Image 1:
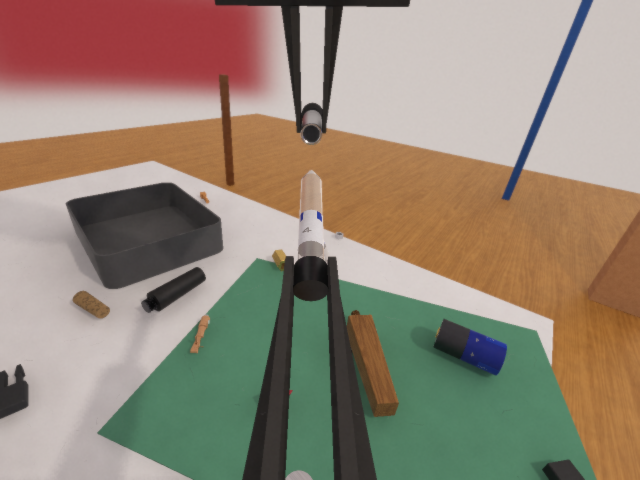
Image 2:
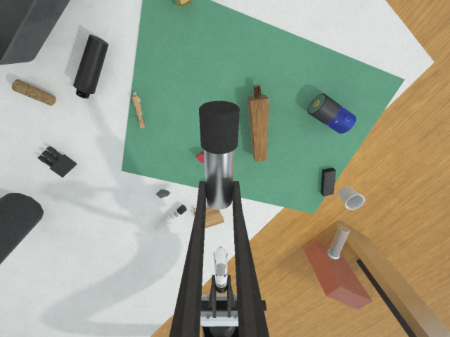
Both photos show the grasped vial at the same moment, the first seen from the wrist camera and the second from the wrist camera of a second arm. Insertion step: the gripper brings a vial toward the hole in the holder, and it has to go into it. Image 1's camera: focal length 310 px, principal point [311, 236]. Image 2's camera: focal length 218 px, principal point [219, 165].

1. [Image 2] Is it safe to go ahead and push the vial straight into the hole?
No. Swing the vial's back end 9° toward the viewer, pivoting on its leading end. Move the vial 0.9 mm to the left and 5.2 mm toward the viewer. Then guide it straight in.
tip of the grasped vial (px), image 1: [311, 172]
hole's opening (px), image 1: [311, 134]
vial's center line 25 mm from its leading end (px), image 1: [311, 198]
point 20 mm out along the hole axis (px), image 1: [310, 143]
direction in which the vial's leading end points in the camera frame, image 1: [0.00, -0.69, 0.72]
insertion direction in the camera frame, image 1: [0.02, -0.57, 0.82]
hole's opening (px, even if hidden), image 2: [219, 200]
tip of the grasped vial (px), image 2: [220, 248]
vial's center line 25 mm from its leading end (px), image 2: [220, 261]
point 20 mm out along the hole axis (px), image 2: [219, 222]
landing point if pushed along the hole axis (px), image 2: [220, 194]
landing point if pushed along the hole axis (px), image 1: [312, 141]
